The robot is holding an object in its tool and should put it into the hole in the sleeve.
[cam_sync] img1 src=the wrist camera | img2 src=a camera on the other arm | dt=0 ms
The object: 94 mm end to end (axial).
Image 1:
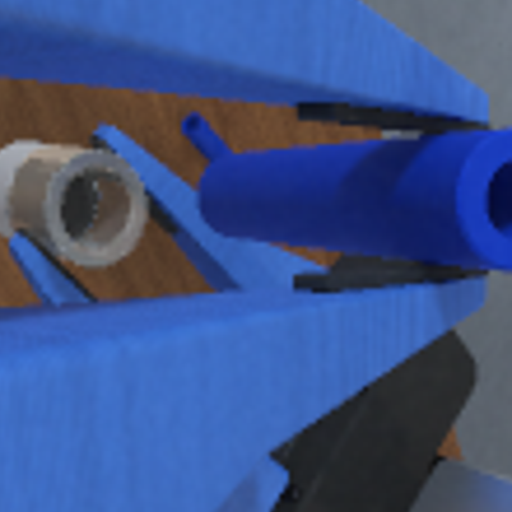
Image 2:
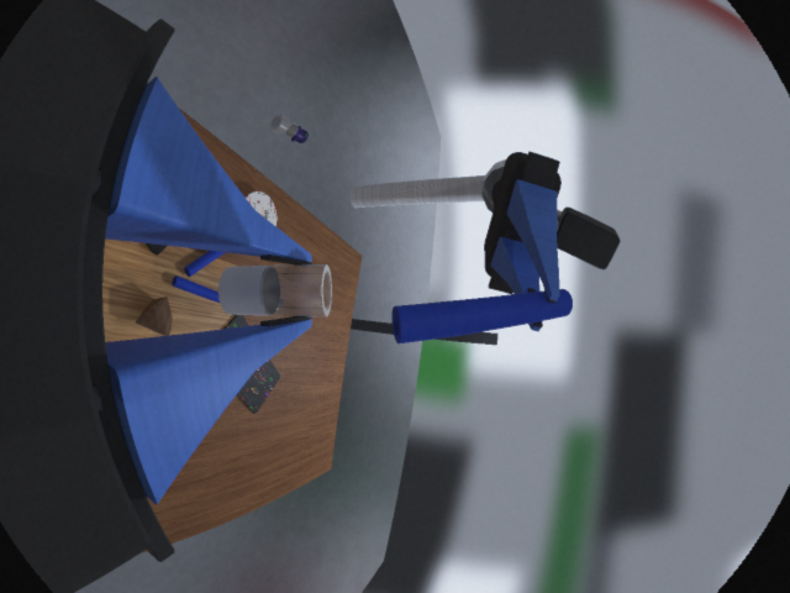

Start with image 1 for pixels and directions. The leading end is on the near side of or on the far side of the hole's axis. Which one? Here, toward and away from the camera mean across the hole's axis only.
Far side

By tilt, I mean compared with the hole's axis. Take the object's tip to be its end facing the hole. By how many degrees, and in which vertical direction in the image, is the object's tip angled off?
2° down

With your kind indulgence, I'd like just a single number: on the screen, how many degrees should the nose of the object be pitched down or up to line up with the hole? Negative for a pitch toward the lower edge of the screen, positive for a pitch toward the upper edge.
+2°

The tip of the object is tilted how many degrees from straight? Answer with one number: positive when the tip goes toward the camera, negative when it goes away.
-12°

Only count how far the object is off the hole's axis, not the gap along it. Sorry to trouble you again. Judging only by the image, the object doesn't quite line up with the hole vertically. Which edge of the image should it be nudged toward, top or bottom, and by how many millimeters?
Bottom, 7.3 mm

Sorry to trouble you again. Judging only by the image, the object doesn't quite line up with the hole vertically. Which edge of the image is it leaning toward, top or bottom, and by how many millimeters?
Top, 7.3 mm
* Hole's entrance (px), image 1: (97,209)
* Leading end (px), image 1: (235,195)
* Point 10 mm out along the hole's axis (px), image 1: (117,213)
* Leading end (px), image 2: (396,325)
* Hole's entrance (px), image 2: (327,290)
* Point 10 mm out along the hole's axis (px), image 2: (350,290)
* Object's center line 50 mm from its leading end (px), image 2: (501,312)
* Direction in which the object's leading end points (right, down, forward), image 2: [-0.98, 0.08, -0.20]
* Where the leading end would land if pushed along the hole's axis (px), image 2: (323,324)
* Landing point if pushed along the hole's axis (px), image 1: (166,184)

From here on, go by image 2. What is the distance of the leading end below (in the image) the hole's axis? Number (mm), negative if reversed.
14.1

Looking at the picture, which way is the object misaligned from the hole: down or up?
Down

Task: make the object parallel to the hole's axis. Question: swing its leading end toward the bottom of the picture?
No

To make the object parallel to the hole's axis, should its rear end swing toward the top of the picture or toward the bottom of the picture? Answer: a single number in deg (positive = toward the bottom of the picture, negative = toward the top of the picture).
5
